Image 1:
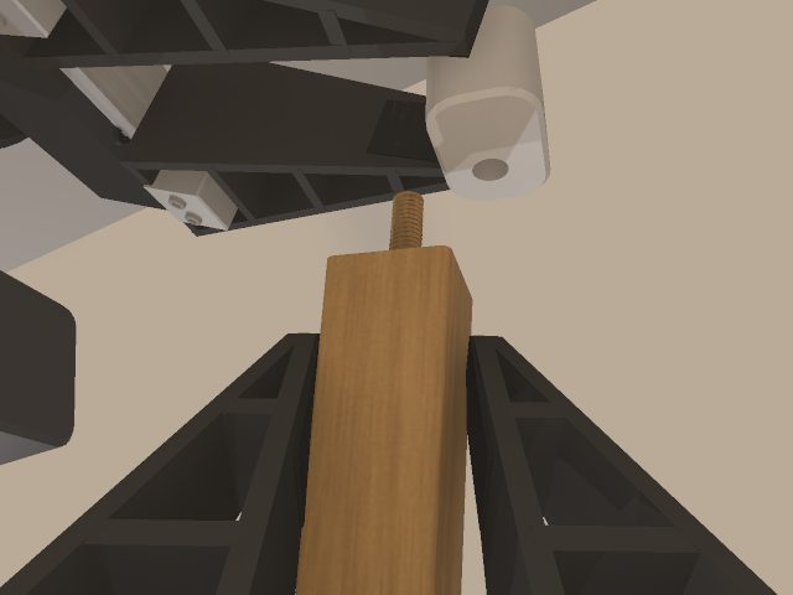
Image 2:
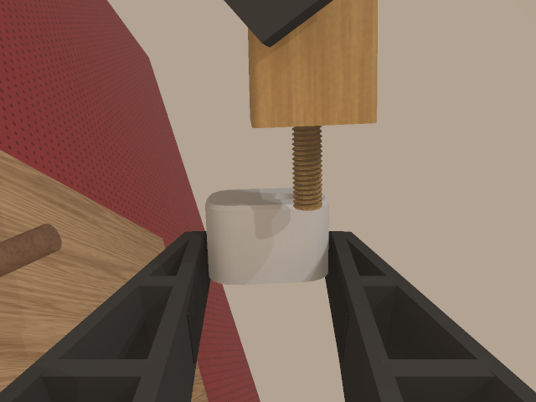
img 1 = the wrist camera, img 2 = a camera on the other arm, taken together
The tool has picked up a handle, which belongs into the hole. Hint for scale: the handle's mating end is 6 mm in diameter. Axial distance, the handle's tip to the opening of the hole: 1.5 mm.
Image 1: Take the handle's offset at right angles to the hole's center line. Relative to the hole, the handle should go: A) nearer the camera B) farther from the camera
A
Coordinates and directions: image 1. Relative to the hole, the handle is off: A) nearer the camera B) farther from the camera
B
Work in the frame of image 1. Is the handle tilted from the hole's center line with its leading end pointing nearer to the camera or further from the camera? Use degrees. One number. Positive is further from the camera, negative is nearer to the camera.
1
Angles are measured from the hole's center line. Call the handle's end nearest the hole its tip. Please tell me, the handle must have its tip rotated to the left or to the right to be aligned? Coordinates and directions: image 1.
To the left.
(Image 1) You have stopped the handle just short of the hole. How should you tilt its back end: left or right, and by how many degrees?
Right, 2°
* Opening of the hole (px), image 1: (490, 170)
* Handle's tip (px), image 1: (408, 199)
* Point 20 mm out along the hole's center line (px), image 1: (495, 269)
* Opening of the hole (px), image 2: (284, 196)
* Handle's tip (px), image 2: (307, 206)
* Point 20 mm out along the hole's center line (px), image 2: (284, 110)
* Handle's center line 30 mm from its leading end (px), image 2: (306, 49)
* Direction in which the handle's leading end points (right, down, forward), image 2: [0.04, 0.96, 0.27]
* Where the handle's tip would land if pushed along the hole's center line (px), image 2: (307, 213)
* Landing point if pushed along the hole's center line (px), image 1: (408, 193)
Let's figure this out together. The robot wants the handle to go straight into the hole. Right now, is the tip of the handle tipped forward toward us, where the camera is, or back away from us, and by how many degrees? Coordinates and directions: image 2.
Back away from us, 2 degrees.
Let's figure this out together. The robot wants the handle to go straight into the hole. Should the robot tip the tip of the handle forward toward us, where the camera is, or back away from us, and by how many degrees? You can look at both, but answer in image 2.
Forward toward us, 2 degrees.
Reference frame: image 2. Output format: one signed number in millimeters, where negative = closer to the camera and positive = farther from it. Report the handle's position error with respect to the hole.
-15.5
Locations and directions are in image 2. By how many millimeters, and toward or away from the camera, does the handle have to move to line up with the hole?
15.5 mm away from the camera.
